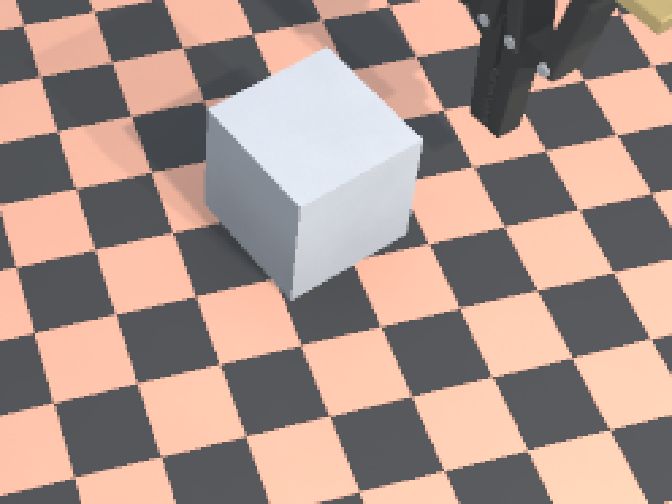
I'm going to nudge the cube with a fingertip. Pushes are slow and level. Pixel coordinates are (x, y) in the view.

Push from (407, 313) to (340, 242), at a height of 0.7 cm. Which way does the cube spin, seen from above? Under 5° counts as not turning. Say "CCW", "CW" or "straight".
straight
